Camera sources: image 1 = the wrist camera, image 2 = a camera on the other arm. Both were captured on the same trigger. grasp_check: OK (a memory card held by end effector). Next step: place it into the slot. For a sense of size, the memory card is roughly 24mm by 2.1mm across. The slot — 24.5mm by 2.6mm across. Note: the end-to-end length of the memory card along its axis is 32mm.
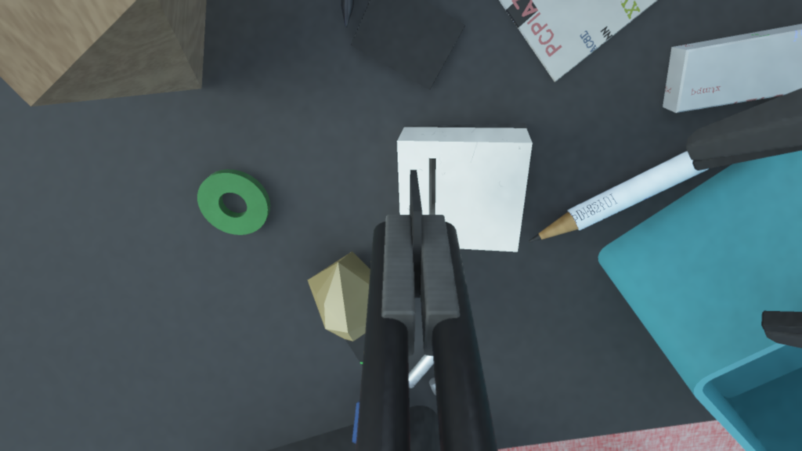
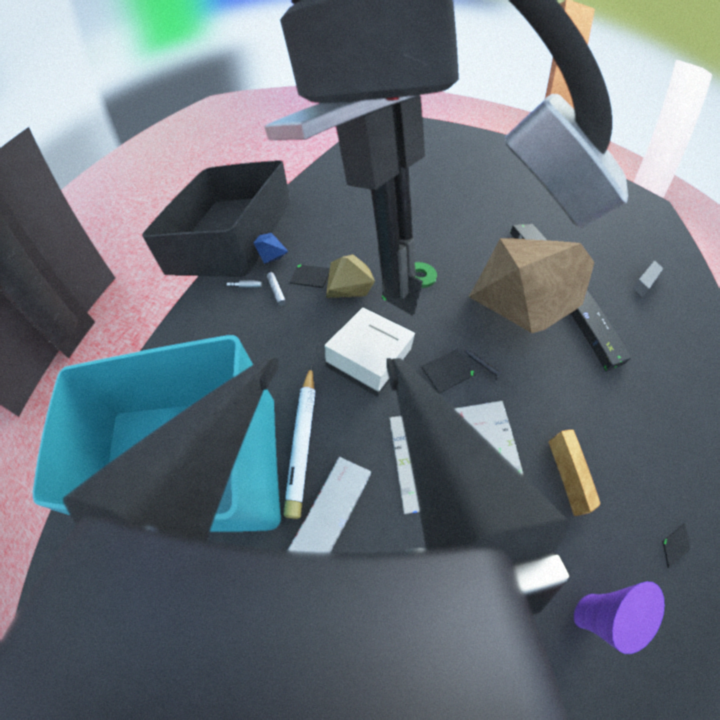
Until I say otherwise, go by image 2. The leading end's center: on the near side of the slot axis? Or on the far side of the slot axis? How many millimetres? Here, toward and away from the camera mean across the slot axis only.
2 mm to the far side

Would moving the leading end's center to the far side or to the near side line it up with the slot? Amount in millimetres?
2 mm to the near side

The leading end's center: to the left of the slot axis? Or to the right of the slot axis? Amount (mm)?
7 mm right

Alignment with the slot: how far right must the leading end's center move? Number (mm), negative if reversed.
-7

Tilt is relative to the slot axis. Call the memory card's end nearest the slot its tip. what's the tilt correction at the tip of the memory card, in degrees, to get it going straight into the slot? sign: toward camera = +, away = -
+10.2°

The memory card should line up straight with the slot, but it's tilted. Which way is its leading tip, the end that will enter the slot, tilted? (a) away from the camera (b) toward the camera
a

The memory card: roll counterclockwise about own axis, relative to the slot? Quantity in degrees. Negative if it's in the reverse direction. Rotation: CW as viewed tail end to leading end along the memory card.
-1.7

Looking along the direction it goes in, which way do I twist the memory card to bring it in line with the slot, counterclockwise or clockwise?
Twist it 1.7° counterclockwise.

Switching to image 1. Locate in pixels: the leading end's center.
[412, 206]

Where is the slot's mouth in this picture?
[432, 189]

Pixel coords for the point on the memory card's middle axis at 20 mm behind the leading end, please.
[415, 234]

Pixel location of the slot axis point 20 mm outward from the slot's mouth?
[427, 215]

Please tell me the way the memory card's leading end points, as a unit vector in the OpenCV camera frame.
[0.00, -0.43, 0.90]

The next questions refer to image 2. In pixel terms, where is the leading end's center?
[397, 306]

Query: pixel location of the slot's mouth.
[383, 332]

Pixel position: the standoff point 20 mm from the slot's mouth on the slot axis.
[386, 311]

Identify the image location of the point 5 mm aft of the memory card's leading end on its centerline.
[398, 301]

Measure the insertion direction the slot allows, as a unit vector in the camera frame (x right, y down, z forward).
[-0.03, 0.63, 0.77]

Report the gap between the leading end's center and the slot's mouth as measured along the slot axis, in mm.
25

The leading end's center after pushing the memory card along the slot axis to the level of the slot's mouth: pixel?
[393, 332]

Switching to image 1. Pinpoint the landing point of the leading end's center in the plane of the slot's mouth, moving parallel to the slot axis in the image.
[421, 175]

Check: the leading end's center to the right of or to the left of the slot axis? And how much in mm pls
5 mm left

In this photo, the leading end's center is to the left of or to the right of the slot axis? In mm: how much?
5 mm left

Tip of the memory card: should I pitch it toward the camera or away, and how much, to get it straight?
Toward, 6.3°

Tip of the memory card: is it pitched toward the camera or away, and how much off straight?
Away, 6.3°
